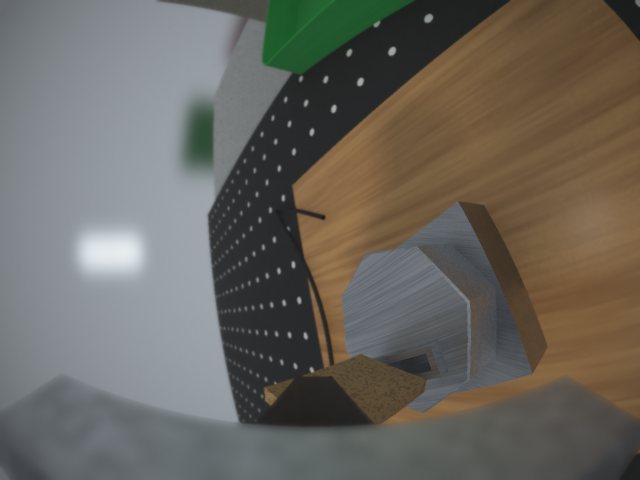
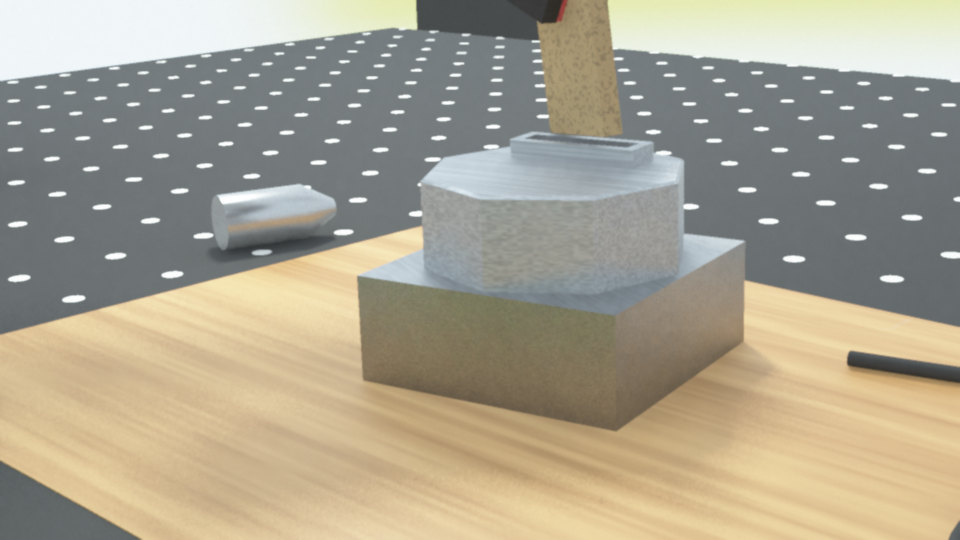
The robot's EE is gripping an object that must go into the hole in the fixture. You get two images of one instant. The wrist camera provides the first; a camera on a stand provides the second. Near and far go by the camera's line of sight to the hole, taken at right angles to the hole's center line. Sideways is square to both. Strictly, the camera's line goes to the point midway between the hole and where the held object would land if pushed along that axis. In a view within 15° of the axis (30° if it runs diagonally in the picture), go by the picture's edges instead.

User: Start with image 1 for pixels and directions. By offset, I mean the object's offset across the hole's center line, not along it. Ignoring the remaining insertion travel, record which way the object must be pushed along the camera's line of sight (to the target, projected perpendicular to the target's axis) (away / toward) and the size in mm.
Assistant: Toward, 2 mm
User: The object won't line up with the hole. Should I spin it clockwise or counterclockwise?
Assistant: Spin it 32° counterclockwise.
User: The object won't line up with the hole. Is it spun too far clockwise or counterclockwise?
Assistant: It's spun 32° too far clockwise.
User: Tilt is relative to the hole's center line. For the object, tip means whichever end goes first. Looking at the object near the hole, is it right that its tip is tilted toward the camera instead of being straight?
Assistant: No
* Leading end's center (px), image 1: [391, 372]
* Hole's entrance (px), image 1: [397, 369]
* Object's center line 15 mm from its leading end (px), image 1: [367, 385]
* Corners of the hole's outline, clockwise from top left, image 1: [369, 367], [425, 353], [431, 370], [373, 381]
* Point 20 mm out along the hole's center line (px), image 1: [360, 386]
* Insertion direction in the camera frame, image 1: [0.83, 0.00, 0.55]
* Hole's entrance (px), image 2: [580, 140]
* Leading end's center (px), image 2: [585, 133]
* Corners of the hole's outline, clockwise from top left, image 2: [523, 138], [536, 134], [639, 143], [627, 147]
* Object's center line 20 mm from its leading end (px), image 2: [577, 65]
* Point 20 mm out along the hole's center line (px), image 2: [579, 72]
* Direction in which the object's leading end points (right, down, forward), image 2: [0.13, 0.97, 0.19]
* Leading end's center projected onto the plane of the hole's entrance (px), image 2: [585, 141]
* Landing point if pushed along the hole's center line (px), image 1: [394, 370]
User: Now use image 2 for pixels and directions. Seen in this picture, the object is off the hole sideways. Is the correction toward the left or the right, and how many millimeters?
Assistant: Toward the left, 1 mm
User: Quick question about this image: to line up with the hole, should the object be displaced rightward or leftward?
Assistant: It should be displaced leftward.
